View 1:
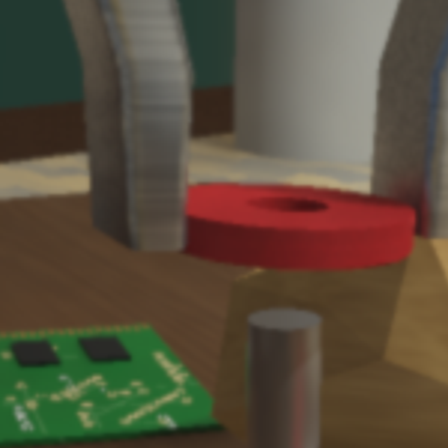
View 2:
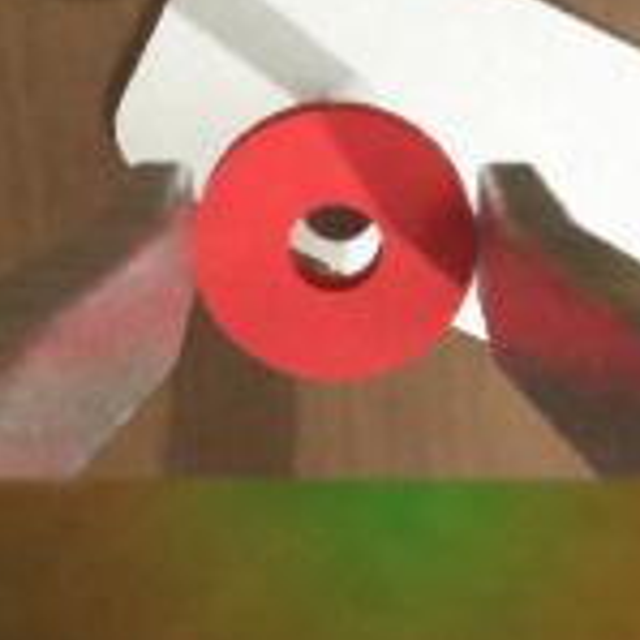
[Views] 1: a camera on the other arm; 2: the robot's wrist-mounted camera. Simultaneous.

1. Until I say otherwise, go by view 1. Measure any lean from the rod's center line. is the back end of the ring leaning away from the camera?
yes

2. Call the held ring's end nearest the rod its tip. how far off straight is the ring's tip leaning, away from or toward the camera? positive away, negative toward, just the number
-2°

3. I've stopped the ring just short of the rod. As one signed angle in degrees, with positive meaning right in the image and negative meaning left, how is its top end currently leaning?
2°

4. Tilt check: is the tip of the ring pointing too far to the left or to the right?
left
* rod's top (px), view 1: (284, 319)
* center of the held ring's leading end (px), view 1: (285, 243)
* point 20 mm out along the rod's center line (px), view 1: (287, 144)
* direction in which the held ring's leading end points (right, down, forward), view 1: [-0.05, 0.99, 0.10]
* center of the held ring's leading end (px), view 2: (334, 233)
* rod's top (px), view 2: (338, 205)
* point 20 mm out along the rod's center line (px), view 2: (329, 275)
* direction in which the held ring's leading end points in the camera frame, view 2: [0.00, -0.23, 0.97]
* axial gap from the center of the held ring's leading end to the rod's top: 8.8 mm
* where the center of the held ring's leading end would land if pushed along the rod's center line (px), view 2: (338, 205)
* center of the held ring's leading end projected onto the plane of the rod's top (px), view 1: (284, 319)
